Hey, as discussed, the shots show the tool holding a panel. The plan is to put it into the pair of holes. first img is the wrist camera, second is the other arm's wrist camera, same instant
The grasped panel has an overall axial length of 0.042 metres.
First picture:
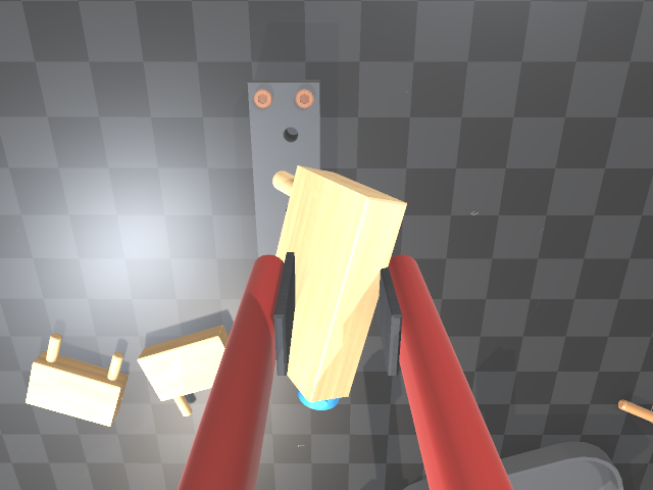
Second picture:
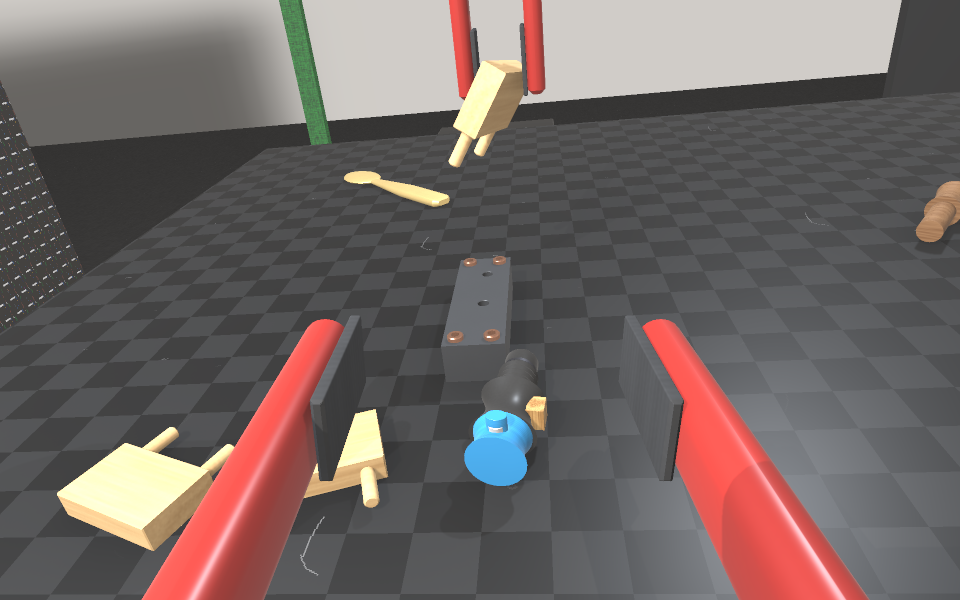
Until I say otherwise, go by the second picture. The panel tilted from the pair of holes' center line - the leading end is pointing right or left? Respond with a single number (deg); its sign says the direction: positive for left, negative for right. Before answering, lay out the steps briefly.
Leading end at (466, 159)
30 mm back along its center line: (497, 94)
If it were straight, that would be at (458, 87)
The difference has a component of 37.5 px right
At about 2.44 px/mm, that's 37.5 / 2.44 = 15.4 mm
Its tail end leans asin(15.4 / 30) = 31° that way, so its leading end points left
Answer: 31
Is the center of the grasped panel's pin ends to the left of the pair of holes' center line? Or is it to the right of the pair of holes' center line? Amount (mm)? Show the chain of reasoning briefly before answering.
Leading end at (466, 159), pair of holes at (485, 287)
Gap along the axis ≈ 62.9 mm
Pushed straight in, it lands at (480, 288)
Its miss has a component of 5.0 px left
Scale that way ≈ 2.09 px/mm
Offset = 5.0 / 2.09 = 2.4 mm
Answer: Left, 2.4 mm
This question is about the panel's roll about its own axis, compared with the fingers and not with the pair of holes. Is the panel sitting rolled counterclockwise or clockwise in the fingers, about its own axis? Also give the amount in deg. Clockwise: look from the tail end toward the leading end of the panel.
Clockwise, 17°
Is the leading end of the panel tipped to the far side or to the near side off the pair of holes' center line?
Far side
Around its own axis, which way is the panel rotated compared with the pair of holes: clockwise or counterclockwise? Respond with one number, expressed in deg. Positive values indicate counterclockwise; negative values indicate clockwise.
-17
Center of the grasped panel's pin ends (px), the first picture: (267, 234)
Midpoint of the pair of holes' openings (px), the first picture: (291, 174)
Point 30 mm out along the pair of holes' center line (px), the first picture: (285, 196)
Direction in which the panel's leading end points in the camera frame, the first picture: [-0.52, -0.34, 0.79]
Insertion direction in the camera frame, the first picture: [0.00, -0.38, 0.92]
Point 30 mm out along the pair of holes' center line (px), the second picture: (479, 229)
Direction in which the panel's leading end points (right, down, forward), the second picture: [-0.43, 0.77, 0.47]
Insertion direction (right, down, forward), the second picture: [0.10, 0.88, 0.47]
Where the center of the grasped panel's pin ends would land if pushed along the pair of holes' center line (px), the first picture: (286, 175)
